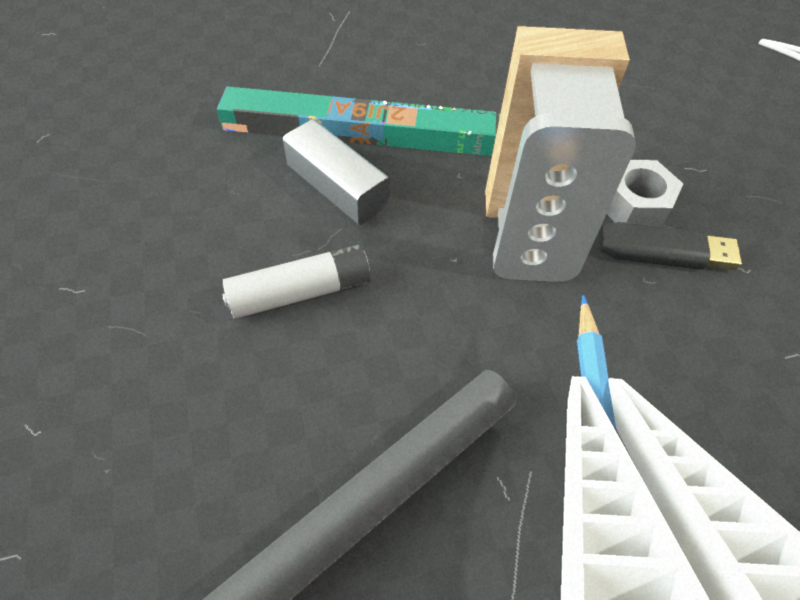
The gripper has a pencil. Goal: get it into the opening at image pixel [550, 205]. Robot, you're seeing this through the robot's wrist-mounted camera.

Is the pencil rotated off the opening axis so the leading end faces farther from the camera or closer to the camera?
farther
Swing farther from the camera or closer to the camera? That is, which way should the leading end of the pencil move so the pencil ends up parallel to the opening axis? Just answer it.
closer
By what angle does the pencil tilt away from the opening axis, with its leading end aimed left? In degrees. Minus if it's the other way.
0
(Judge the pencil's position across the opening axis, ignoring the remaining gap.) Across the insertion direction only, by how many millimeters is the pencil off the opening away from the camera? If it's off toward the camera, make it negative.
+13.6 mm
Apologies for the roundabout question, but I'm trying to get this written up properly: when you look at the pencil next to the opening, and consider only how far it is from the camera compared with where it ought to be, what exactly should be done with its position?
Move it closer to the camera
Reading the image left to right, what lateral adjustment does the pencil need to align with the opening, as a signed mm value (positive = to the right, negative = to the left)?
-6.3 mm
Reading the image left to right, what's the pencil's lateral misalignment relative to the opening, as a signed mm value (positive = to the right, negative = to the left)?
+6.3 mm
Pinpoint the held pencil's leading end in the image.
(583, 296)
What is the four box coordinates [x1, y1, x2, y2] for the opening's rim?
[538, 197, 563, 213]
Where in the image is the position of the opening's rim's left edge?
(538, 207)
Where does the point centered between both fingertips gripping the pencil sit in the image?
(594, 390)
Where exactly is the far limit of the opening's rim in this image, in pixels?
(552, 213)
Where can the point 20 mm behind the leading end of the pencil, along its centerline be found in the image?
(590, 349)
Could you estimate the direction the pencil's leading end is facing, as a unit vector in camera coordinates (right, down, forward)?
[0.08, -0.78, 0.62]
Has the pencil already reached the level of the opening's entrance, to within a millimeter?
no
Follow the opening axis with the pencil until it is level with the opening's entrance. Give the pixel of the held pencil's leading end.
(574, 230)
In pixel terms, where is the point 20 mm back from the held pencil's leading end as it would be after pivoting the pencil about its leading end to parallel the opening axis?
(591, 353)
